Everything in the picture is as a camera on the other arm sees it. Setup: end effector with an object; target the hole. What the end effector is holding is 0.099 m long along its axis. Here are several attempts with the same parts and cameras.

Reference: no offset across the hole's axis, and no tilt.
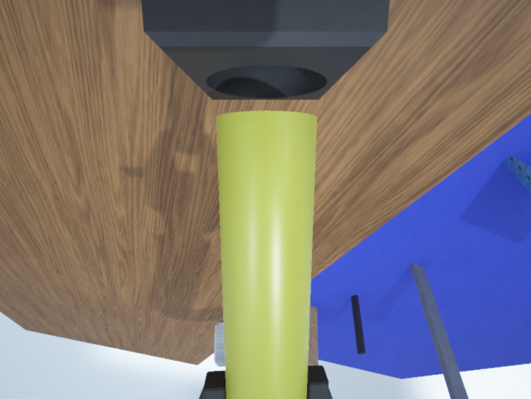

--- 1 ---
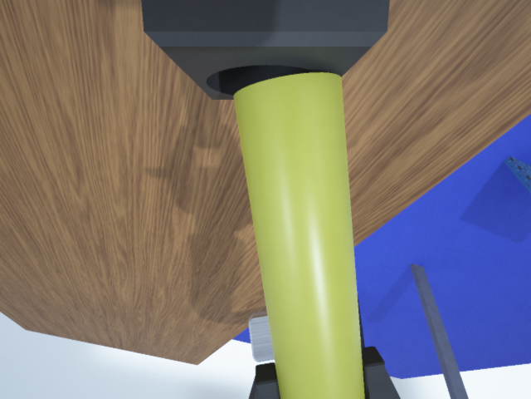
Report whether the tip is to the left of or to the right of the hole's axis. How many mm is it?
Right, 5.0 mm
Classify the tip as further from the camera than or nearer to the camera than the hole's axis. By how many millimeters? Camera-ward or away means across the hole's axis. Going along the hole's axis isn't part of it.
Nearer, 3.2 mm
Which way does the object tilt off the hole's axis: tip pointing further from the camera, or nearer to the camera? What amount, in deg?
Nearer, 1°
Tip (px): (286,90)
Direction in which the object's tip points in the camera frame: [-0.14, -0.97, -0.20]

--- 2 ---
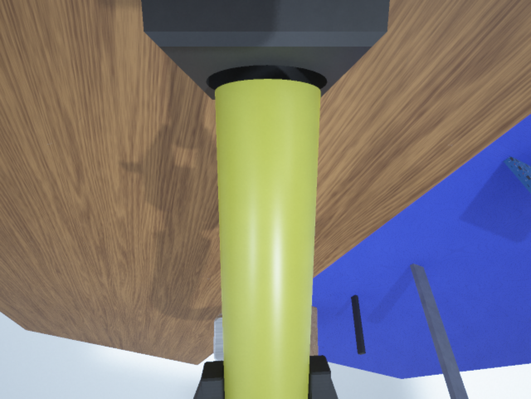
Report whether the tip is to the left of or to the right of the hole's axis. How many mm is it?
Right, 0.3 mm
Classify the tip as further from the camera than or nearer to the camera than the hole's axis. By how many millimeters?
Nearer, 2.0 mm
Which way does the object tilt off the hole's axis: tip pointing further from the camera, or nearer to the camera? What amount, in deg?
0°
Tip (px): (267,94)
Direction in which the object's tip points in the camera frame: [0.00, -0.98, -0.19]

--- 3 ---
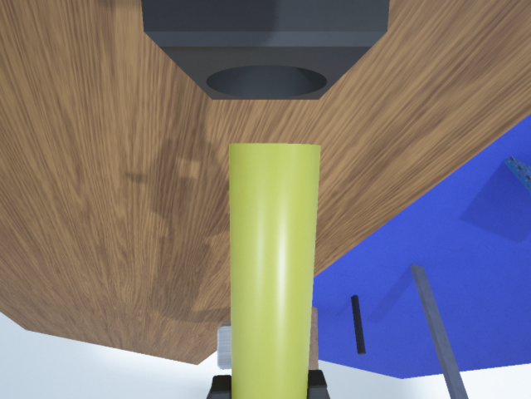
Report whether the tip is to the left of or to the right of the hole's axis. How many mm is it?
Right, 2.3 mm
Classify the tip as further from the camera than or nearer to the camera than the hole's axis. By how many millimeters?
Further, 5.2 mm
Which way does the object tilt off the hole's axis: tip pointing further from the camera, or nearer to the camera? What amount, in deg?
0°
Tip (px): (274,145)
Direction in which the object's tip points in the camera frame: [0.02, -0.98, -0.18]

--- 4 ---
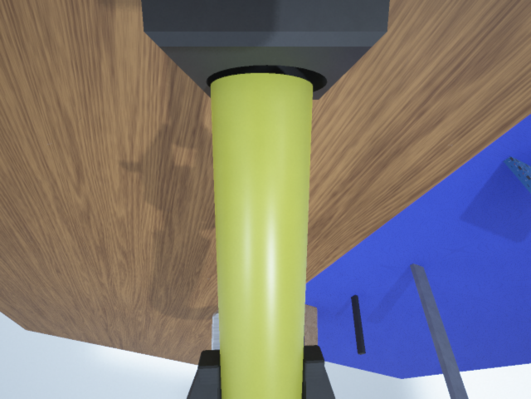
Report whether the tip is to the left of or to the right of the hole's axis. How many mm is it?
Left, 1.3 mm
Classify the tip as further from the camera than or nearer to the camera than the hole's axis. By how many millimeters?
Further, 0.4 mm
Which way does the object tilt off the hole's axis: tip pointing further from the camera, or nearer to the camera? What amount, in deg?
0°
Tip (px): (261,88)
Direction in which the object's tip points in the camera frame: [0.00, -0.98, -0.19]

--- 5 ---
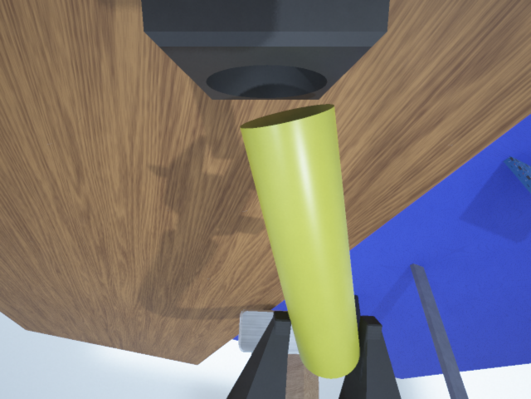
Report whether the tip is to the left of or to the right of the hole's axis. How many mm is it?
Right, 5.2 mm
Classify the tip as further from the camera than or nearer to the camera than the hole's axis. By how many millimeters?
Further, 3.5 mm
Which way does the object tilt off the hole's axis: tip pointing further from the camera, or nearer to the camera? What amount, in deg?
Nearer, 14°
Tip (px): (285,115)
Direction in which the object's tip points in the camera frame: [-0.22, -0.89, -0.40]

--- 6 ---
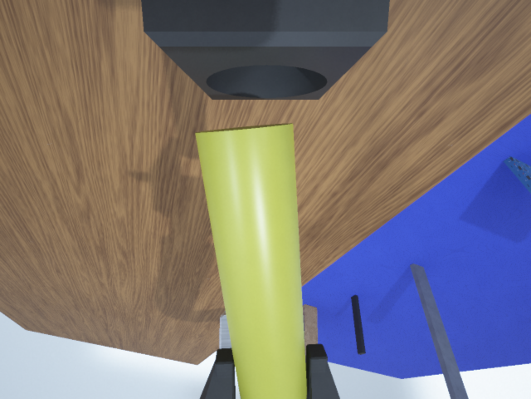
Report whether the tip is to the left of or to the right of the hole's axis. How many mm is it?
Left, 6.0 mm
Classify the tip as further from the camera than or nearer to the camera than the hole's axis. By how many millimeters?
Further, 1.3 mm
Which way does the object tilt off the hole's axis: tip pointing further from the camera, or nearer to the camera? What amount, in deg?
Nearer, 7°
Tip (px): (244,127)
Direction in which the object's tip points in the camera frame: [-0.09, -0.95, -0.31]

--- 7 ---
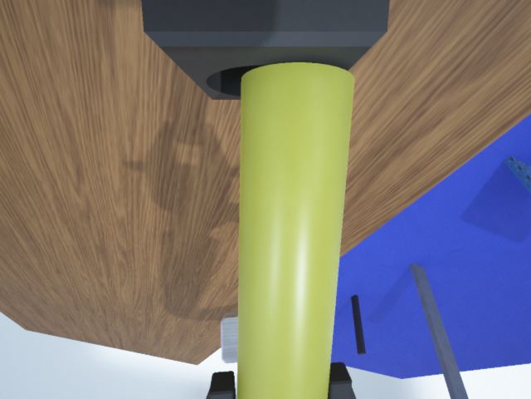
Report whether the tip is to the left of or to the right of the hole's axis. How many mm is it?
Right, 7.4 mm
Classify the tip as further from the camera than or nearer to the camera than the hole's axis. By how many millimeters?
Nearer, 5.1 mm
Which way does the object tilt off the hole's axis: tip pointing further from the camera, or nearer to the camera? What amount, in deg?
Further, 1°
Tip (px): (296,83)
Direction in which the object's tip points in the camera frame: [0.03, -0.99, -0.17]
